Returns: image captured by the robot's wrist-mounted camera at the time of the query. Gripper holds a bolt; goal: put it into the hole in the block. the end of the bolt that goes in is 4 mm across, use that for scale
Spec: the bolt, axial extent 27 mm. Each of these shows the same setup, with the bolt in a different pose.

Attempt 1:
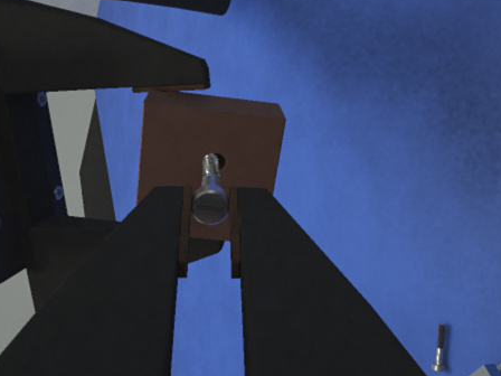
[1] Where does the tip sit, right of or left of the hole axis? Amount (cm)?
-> 0.14 cm left
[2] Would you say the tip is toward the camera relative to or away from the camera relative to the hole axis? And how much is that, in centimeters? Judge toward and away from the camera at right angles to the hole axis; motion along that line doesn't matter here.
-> 0.38 cm toward
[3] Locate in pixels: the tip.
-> (211, 161)

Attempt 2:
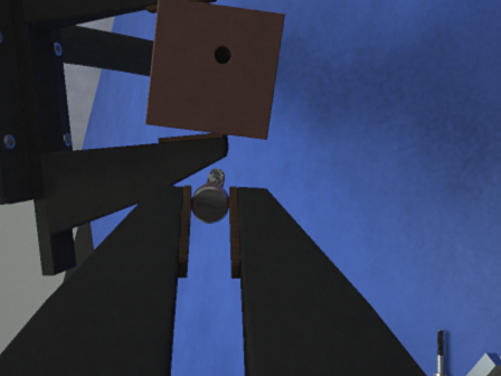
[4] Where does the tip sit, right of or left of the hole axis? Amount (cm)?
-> 0.27 cm left
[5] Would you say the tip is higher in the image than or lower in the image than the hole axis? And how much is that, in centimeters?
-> 3.08 cm lower
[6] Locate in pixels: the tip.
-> (216, 175)

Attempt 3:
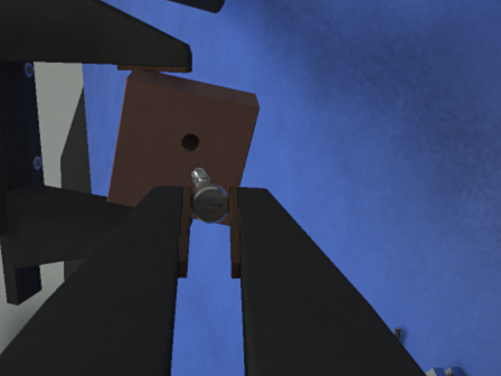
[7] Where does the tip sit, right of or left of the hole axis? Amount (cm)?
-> 0.30 cm right
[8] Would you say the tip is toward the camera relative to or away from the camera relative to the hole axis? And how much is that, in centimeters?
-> 0.20 cm away
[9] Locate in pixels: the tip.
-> (199, 175)

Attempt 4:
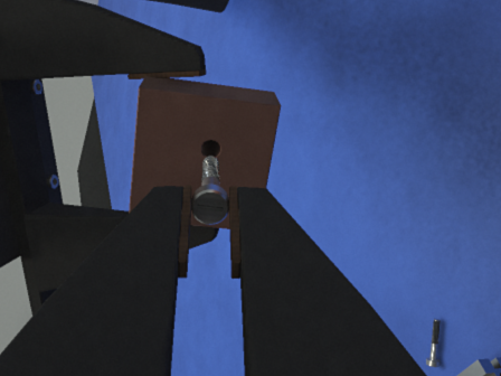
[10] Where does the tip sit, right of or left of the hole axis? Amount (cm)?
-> 0.00 cm
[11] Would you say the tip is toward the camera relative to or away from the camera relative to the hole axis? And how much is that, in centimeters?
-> 0.00 cm
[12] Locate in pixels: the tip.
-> (211, 163)

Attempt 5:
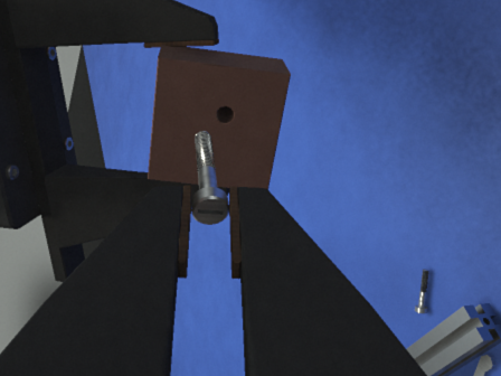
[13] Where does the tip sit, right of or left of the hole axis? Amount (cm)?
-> 0.61 cm left
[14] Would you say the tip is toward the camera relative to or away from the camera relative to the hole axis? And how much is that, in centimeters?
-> 0.34 cm toward
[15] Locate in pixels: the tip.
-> (202, 137)

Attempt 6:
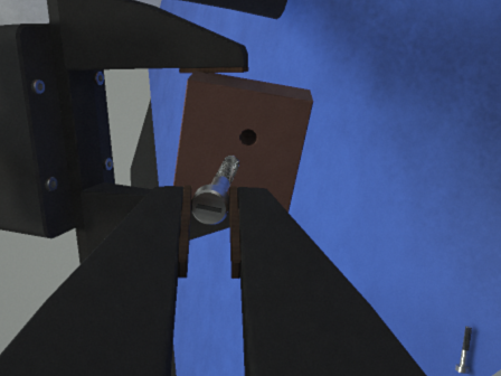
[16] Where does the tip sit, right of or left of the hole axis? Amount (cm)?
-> 0.30 cm left
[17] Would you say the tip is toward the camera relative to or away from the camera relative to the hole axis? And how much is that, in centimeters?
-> 0.13 cm toward
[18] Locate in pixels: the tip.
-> (231, 162)

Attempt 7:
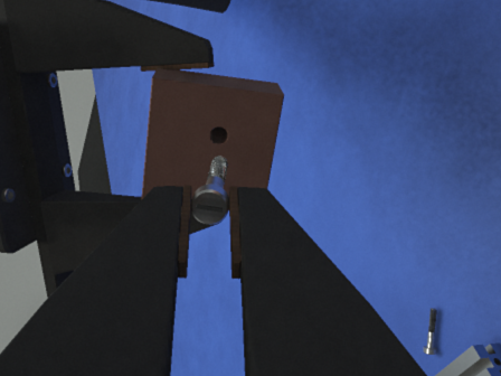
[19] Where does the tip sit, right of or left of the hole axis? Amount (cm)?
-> 0.00 cm
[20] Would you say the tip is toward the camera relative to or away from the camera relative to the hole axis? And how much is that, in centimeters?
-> 0.04 cm away
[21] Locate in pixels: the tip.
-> (219, 163)

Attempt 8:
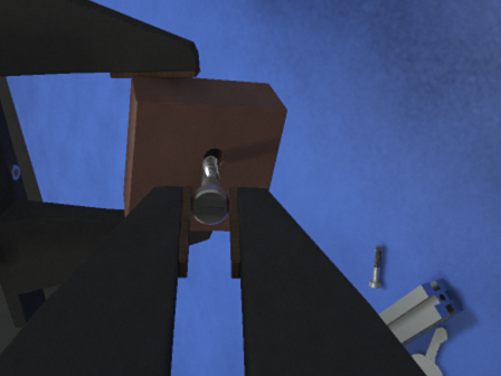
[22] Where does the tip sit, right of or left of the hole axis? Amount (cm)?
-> 0.13 cm left
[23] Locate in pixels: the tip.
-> (211, 163)
